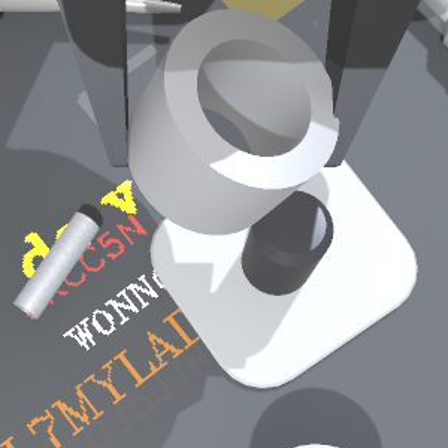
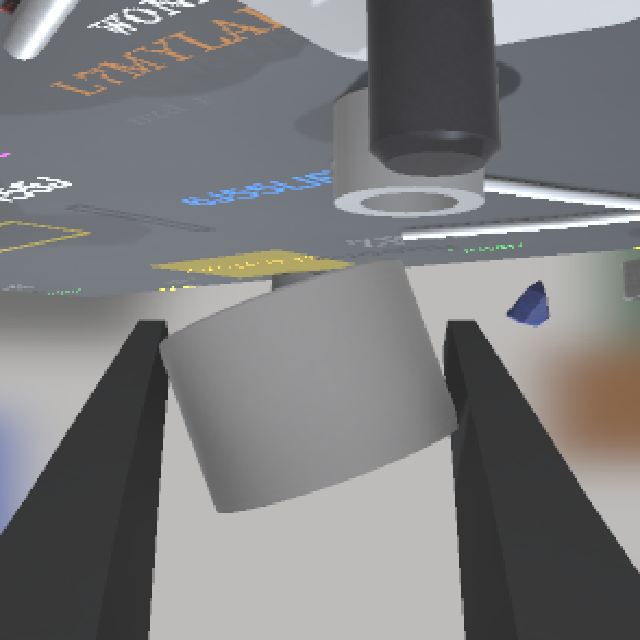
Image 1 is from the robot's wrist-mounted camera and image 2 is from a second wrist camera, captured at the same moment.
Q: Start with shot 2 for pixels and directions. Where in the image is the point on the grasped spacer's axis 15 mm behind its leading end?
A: (324, 428)
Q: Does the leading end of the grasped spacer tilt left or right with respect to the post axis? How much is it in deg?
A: Left, 20°
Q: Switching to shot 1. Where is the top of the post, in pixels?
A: (294, 224)
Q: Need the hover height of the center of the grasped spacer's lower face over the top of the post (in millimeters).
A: 18 mm
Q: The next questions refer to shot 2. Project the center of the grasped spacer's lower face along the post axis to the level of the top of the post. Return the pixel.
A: (280, 151)
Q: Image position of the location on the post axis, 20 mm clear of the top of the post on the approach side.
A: (438, 326)
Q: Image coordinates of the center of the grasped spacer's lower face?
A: (280, 303)
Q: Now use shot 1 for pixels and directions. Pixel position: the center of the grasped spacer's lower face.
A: (204, 157)
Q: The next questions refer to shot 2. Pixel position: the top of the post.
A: (435, 164)
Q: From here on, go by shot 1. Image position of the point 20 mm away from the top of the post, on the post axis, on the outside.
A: (316, 180)
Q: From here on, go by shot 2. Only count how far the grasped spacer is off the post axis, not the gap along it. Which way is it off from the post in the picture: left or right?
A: Left
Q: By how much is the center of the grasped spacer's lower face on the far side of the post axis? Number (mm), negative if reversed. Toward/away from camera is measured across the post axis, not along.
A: -7
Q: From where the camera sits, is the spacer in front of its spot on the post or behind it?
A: in front
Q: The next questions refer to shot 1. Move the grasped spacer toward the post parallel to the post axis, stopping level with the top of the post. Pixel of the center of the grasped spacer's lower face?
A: (199, 198)
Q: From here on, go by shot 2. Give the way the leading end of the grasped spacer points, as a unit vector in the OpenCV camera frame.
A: [-0.34, -0.94, 0.06]
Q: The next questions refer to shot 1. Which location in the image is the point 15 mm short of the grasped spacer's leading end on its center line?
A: (242, 113)
